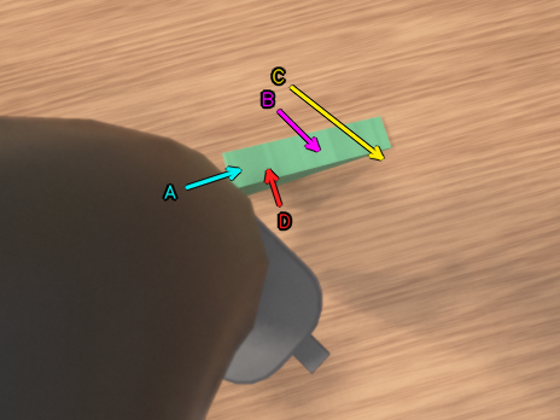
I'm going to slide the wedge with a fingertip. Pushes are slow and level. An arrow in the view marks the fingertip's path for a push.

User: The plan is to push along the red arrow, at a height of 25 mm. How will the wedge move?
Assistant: It slides, and turns clockwise by about 15° (seen from above).
